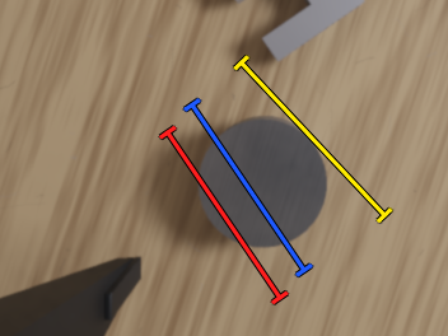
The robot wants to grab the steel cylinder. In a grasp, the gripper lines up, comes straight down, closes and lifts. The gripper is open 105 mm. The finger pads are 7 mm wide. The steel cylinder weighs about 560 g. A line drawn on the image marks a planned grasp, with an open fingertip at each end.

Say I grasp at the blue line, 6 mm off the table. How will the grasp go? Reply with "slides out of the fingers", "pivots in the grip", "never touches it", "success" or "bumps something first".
success
